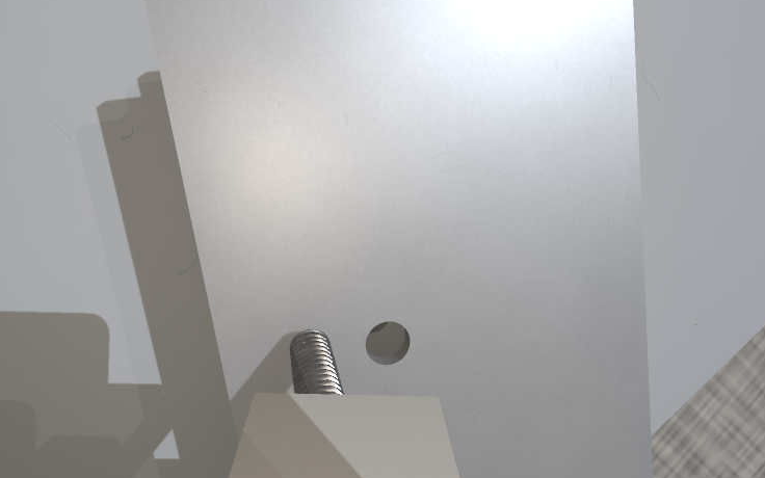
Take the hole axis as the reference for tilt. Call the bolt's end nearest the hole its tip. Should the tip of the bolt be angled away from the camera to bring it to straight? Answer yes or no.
yes
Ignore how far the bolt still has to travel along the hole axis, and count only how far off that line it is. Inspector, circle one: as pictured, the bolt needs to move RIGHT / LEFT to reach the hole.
Right
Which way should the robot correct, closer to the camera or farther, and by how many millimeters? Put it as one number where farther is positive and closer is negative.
+7.5 mm
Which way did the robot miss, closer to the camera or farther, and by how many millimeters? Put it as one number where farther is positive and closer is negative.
-7.5 mm
